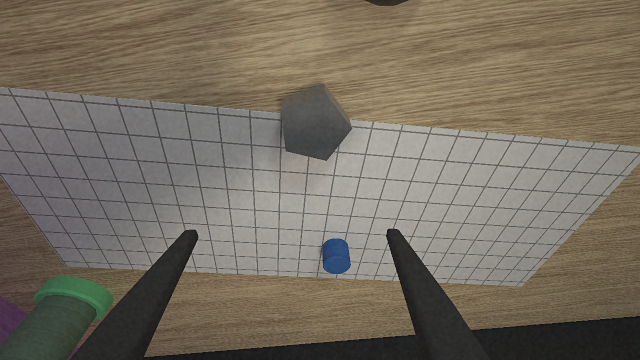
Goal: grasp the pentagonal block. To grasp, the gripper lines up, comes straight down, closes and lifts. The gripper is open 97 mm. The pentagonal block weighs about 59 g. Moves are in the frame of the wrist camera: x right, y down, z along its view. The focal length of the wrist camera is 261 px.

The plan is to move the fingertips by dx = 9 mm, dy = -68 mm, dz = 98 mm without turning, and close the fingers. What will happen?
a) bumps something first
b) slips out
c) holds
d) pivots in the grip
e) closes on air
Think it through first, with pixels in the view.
Open fingertips: (259, 134) and (368, 134)
Their height above the table: 16 mm
Way in: clear.
The fingers overlap it by 11 mm from their tips.
Width at the pads: 51 mm
Once gripped, the pads press on it about 20° from head-on.
Weight: about 59 g
Center of mass: (314, 123), 9 mm horizontally from the middle of where it's gripped
The pads can hold that.
Answer: c

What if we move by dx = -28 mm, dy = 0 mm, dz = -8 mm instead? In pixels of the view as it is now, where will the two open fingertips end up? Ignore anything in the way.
(131, 237) and (334, 236)

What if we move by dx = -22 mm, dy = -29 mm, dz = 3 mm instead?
(158, 176) and (343, 176)

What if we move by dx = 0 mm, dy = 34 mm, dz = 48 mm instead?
(230, 268) and (369, 267)
